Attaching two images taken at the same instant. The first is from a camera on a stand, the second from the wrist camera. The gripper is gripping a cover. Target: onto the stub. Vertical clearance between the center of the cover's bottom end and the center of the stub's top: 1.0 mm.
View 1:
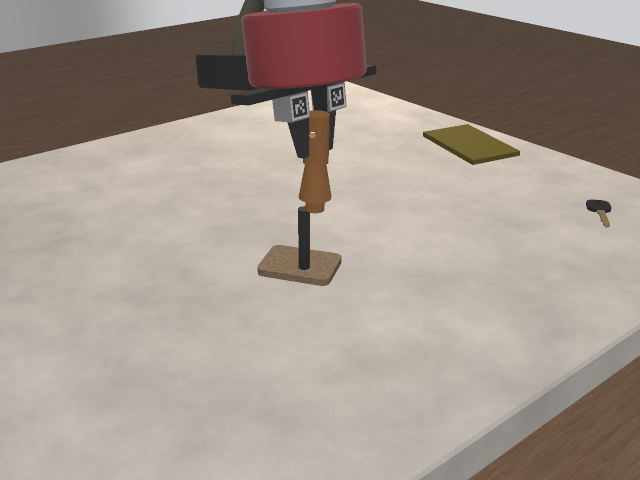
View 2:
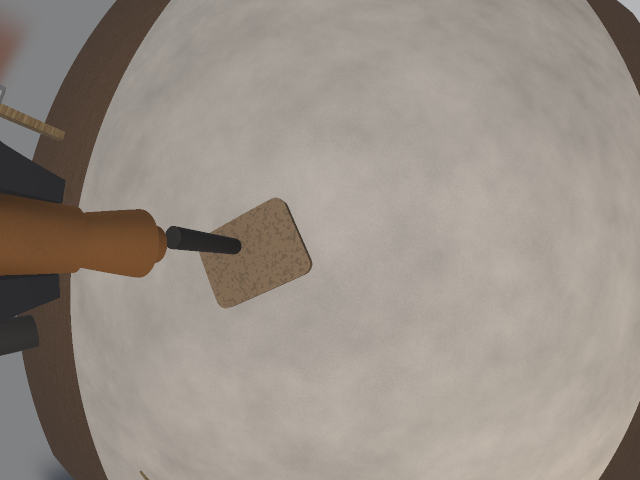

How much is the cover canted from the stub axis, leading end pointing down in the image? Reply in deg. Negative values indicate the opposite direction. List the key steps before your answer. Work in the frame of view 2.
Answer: Leading end at (154, 244)
50 mm back along its center line: (25, 236)
If it were straight, that would be at (25, 227)
The difference has a component of 8.4 px down in the image
At about 4.36 px/mm, that's 8.4 / 4.36 = 1.9 mm
Its tail end leans asin(1.9 / 50) = 2° that way, so its leading end points up in the image
Answer: -2
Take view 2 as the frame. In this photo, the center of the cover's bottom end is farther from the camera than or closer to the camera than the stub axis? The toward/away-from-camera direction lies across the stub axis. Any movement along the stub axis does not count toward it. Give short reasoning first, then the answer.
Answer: View 2: leading end at (154, 244), stub at (172, 237)
View 1: leading end at (314, 209), stub at (303, 208)
Let g be the gap along the axis, d the offset away from view 2's camera, and s the offset downward in view 2
s ≈ 3.2 mm
In view 2 it looks 6.4 mm out along the axis: 0.68 g + 0.73 d - 0.02 s = 6.4
In view 1 it looks -0.7 mm out along the axis: 0.9 g - 0.32 d + 0.29 s = -0.7
Solving: g = 1.0 mm, d = 7.9 mm
Answer: farther
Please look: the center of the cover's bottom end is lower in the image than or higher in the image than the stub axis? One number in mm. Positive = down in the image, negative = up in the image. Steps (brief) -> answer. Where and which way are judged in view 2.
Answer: Leading end at (154, 244), stub at (172, 237)
Gap along the axis ≈ 1.0 mm
Pushed straight on, it lands at (156, 244)
Its miss has a component of 9.0 px down in the image
Scale that way ≈ 2.81 px/mm
Offset = 9.0 / 2.81 = 3.2 mm
Answer: +3.2
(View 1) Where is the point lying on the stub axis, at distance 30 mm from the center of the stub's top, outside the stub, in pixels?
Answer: (303, 168)
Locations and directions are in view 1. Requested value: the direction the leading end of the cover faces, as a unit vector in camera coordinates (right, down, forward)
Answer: [-0.02, 0.90, 0.43]
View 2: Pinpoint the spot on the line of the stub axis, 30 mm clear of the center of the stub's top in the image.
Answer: (102, 226)
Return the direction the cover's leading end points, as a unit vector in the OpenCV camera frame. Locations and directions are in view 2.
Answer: [0.14, 0.05, 0.99]
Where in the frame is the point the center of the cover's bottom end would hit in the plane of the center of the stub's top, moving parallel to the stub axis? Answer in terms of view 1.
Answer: (314, 211)
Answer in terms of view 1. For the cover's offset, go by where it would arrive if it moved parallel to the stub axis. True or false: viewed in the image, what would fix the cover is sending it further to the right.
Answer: False
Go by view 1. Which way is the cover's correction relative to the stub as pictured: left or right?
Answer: Left
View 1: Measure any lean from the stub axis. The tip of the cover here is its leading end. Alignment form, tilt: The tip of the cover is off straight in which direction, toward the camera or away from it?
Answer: The tip is off straight by 2° toward the camera.
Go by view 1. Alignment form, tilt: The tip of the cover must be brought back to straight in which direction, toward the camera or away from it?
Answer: The tip must be brought back 2° away from the camera.
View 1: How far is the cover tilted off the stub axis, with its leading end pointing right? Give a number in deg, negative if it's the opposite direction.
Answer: -1
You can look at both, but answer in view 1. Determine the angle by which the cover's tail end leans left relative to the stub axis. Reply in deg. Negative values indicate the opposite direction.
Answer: -1
